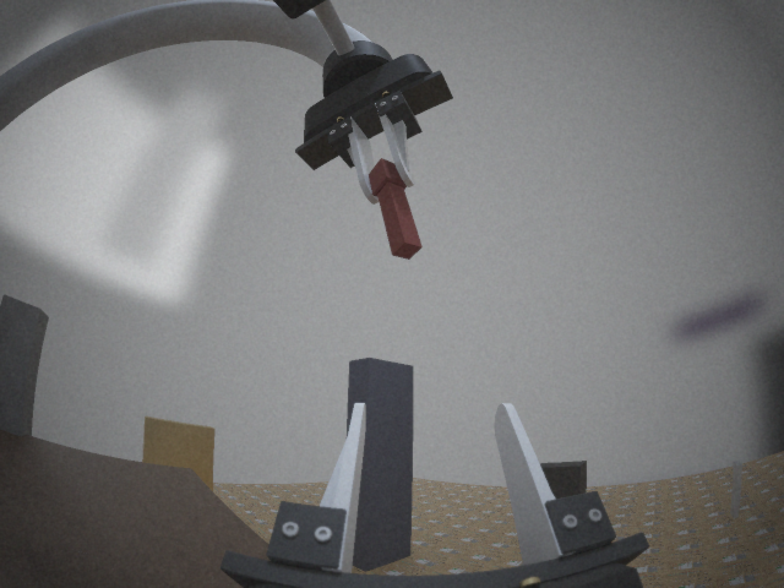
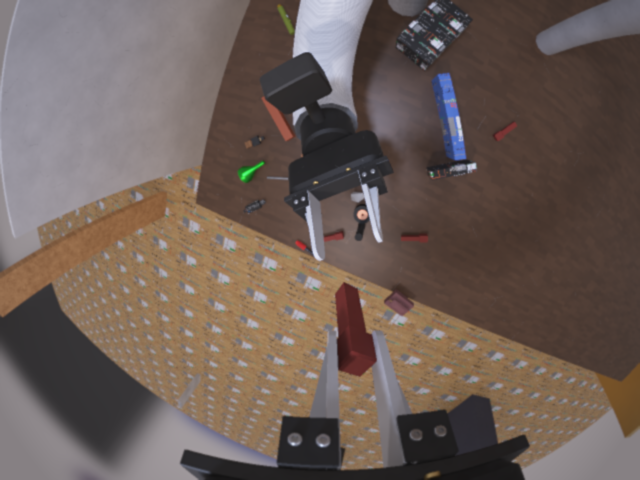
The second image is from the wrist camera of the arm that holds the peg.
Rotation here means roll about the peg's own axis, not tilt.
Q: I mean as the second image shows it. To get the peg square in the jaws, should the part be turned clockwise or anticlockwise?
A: Anticlockwise
